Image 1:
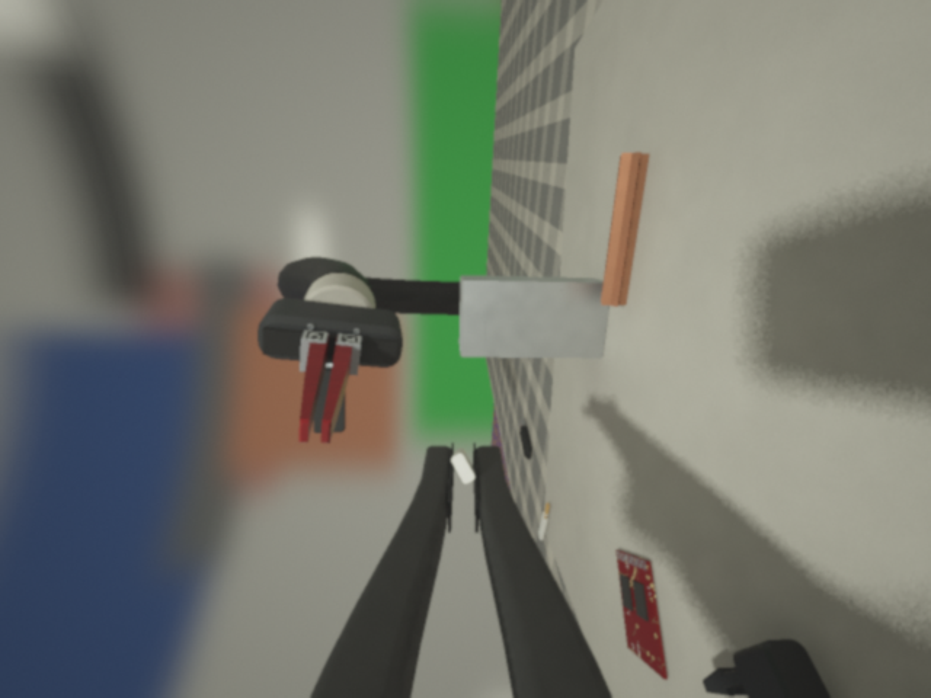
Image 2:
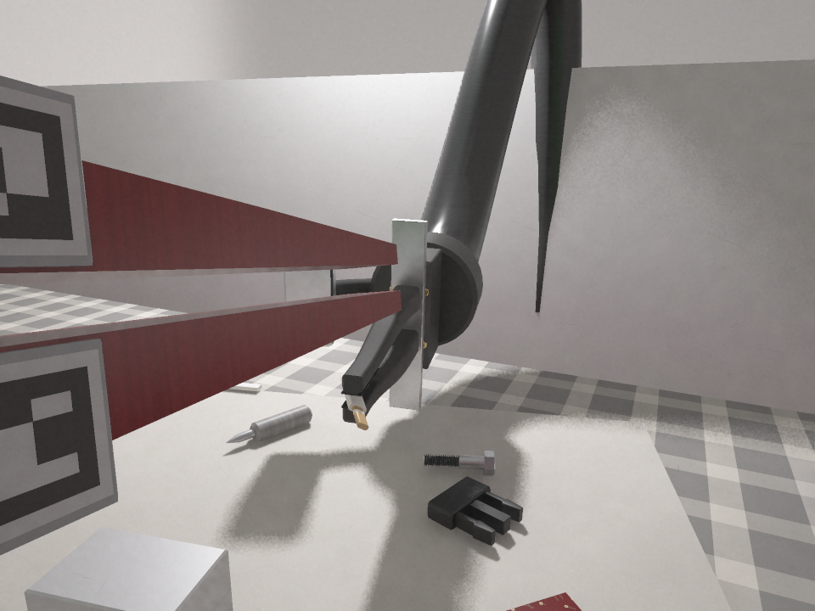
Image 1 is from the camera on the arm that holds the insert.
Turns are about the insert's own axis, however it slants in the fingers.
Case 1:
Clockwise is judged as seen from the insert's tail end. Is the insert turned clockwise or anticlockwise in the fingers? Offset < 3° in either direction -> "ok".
anticlockwise
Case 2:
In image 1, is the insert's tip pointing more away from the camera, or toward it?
away
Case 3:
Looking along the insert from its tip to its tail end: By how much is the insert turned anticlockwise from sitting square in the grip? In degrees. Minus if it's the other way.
-30
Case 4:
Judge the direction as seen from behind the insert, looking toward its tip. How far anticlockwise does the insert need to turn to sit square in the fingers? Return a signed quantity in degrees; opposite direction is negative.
-30
